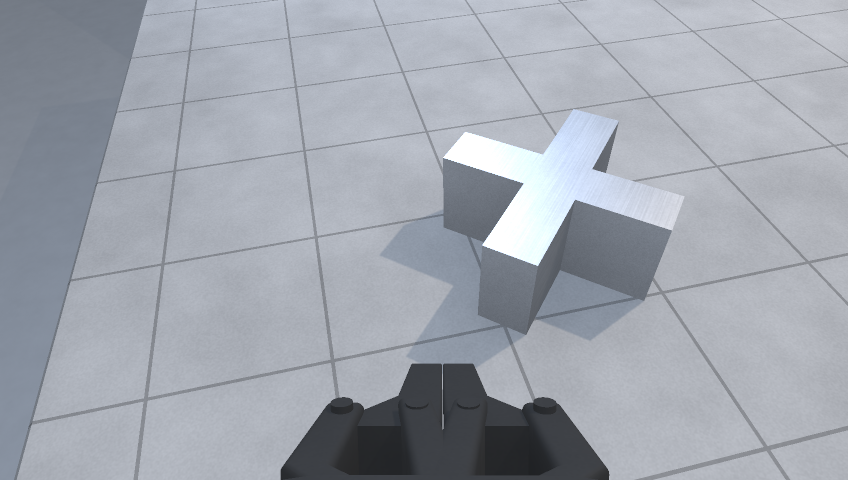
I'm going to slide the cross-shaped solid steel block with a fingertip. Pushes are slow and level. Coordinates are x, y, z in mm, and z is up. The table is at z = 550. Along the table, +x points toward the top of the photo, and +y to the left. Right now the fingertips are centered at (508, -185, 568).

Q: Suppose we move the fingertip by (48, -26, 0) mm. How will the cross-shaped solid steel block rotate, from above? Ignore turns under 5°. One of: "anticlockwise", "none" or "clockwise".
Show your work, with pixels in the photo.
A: The push goes from (442, 398) to (524, 256).
In the photo, it goes mostly up.
The center of mass is at (551, 213). Projected to the push's height, it's at (552, 209).
The push's line passes through the center of mass.
Pushing up, through the center of mass, slides it with almost no turn.
Answer: none
